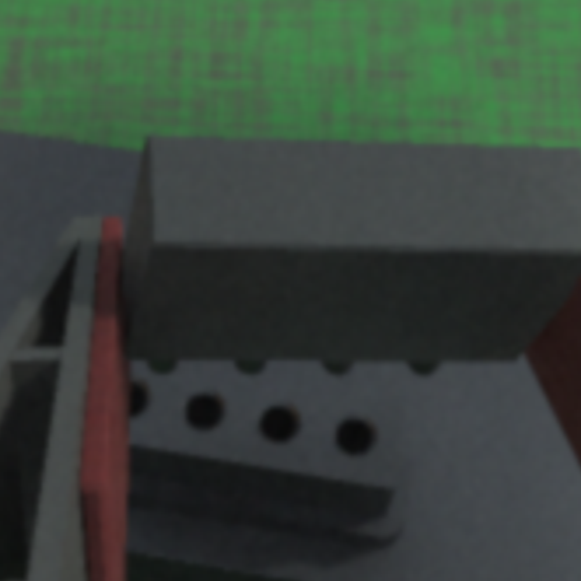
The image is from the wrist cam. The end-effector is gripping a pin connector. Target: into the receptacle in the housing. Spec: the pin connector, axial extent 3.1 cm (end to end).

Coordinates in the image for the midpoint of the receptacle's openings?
(240, 415)

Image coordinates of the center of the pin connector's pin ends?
(293, 359)

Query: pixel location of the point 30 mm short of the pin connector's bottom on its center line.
(372, 202)

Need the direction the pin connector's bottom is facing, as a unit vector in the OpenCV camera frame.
[-0.13, 0.50, 0.85]

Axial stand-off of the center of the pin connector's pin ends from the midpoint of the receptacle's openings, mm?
23 mm

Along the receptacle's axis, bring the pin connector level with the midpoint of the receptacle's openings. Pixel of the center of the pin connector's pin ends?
(286, 439)

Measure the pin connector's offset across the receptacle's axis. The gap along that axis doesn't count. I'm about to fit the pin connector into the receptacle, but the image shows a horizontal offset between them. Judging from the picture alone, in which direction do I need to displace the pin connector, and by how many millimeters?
Left, 5 mm.

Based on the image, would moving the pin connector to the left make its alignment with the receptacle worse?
No

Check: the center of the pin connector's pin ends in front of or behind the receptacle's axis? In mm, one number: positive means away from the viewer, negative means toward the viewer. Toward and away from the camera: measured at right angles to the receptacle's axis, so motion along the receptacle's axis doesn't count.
-2

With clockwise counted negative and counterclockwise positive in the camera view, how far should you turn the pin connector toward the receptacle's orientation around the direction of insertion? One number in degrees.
-13°

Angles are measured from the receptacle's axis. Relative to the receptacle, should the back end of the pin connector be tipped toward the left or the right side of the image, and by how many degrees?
Toward the left side, 9 degrees

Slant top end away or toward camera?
toward

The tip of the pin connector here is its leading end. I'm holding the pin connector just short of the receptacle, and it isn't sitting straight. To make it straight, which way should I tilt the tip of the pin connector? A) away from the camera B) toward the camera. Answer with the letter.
A

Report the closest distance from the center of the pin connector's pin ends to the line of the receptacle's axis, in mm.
5 mm
